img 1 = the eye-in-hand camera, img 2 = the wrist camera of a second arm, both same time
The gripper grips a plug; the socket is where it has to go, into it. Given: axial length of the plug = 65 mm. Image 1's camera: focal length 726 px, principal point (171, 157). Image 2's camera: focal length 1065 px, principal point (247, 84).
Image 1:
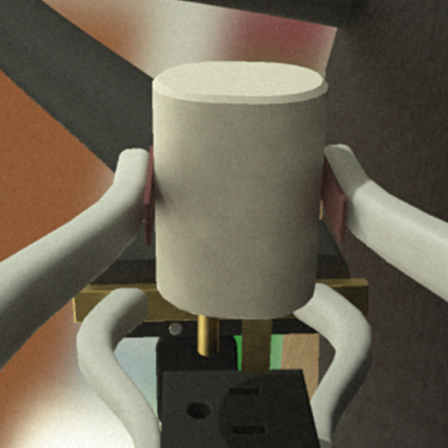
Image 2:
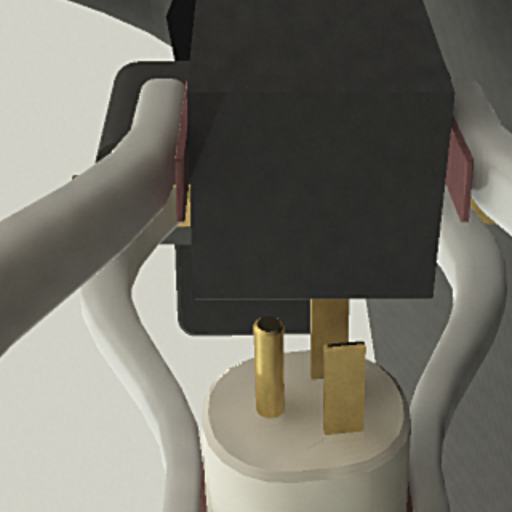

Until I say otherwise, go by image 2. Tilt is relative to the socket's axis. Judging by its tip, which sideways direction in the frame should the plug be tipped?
Right
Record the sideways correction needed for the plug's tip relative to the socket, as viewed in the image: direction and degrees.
Right, 2°
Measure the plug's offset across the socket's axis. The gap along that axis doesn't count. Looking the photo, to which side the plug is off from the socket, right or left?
Right
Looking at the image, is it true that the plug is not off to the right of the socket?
No
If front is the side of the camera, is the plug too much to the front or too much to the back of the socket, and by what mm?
Too much to the front, 5 mm.
